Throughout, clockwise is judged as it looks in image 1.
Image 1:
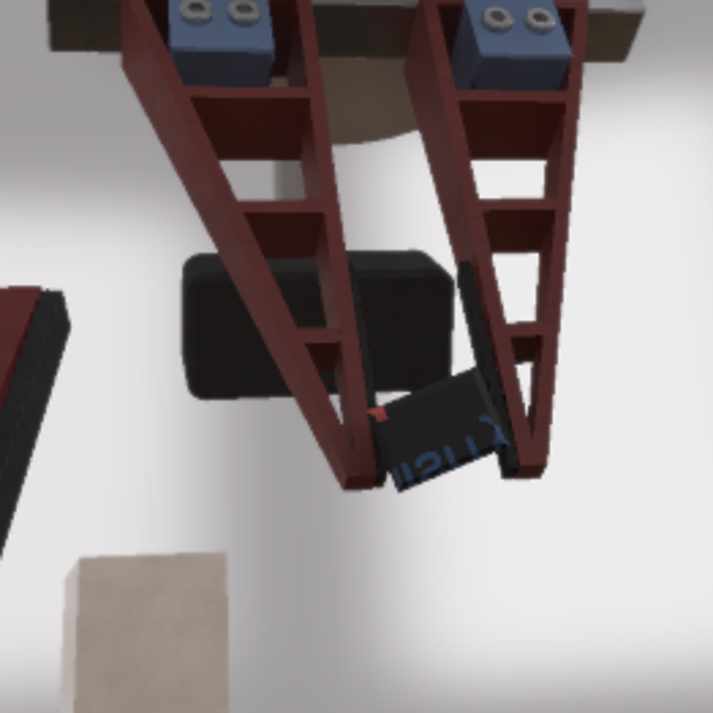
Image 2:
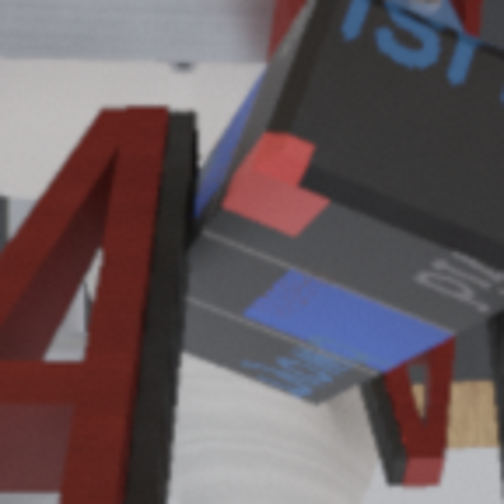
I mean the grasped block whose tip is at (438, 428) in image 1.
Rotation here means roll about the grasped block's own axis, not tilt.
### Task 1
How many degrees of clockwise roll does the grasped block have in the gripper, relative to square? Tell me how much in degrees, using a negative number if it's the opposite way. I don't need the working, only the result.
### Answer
-19
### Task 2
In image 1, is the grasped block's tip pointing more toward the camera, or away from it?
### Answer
Toward
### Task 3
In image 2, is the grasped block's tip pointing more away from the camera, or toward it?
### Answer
Away
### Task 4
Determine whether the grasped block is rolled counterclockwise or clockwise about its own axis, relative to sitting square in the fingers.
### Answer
Counterclockwise
